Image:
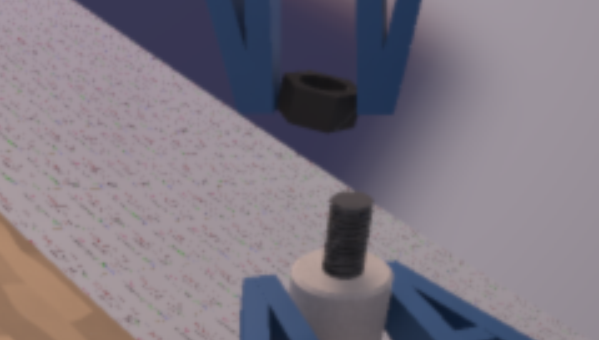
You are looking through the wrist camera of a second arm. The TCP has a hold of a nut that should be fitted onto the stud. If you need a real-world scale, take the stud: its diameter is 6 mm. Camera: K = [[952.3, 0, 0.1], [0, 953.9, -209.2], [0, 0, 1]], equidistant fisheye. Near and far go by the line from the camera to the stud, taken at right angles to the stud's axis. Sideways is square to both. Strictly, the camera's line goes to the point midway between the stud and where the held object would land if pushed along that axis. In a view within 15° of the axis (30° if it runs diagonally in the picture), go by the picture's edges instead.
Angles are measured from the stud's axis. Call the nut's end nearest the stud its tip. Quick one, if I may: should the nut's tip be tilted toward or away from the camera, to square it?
Away

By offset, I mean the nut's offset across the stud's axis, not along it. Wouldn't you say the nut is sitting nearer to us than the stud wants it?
No

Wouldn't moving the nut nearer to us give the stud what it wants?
Yes

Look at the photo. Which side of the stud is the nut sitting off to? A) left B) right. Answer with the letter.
A

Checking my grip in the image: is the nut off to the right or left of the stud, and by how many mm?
Left, 6 mm

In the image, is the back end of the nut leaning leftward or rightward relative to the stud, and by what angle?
Rightward, 9°

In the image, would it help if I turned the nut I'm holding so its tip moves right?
Yes
